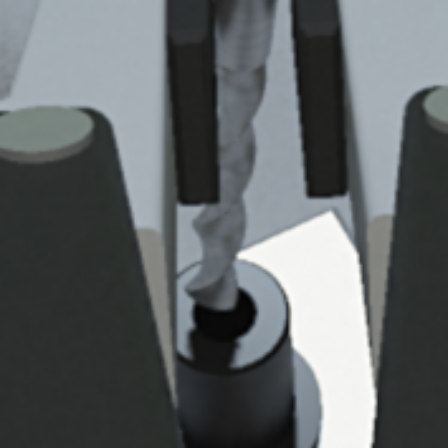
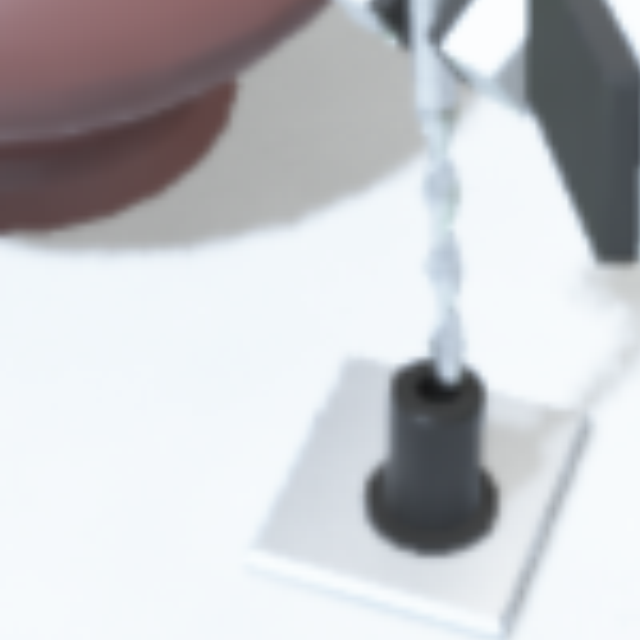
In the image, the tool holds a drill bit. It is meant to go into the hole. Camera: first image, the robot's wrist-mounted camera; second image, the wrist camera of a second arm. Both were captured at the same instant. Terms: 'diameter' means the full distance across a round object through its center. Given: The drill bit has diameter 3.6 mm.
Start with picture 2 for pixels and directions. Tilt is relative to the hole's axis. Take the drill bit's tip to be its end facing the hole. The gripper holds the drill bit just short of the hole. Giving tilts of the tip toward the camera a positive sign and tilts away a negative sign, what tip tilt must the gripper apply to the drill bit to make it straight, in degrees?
-4°
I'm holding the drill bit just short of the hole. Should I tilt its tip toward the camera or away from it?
Away from the camera.
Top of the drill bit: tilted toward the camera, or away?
Away
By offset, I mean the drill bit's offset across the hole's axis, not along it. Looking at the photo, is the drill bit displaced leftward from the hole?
No
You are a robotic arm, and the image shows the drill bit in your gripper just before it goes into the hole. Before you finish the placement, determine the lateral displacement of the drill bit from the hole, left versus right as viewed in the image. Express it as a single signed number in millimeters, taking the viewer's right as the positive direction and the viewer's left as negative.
+0.7 mm
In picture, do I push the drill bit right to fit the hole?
No
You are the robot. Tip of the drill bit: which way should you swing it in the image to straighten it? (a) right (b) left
b
